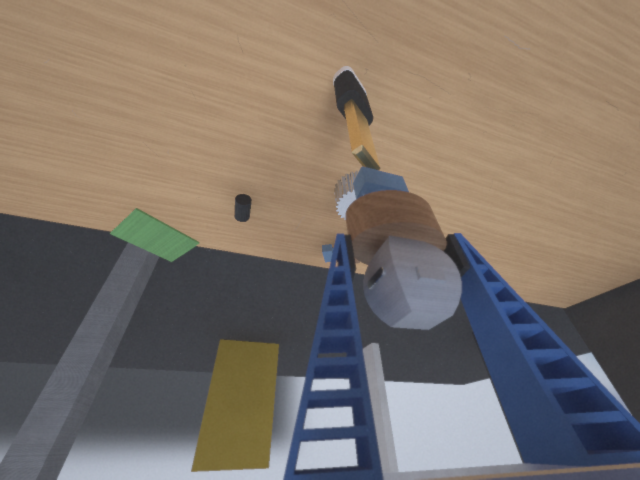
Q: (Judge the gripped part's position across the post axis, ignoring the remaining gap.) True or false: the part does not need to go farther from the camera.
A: True

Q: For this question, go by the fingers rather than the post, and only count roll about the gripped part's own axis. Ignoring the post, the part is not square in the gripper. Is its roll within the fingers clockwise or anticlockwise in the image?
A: Clockwise

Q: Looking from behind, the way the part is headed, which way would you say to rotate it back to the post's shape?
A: Clockwise.

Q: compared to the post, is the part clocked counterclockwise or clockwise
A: counterclockwise

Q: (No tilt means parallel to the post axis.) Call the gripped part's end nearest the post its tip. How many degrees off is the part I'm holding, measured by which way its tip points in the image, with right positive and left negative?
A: -2°

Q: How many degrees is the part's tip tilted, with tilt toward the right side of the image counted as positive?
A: -2°

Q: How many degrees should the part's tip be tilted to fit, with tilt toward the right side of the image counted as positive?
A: 2°

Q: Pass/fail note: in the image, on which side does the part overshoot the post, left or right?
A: Right

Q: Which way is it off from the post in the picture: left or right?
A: Right

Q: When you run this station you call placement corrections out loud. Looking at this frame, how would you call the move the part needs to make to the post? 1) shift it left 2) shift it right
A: 1
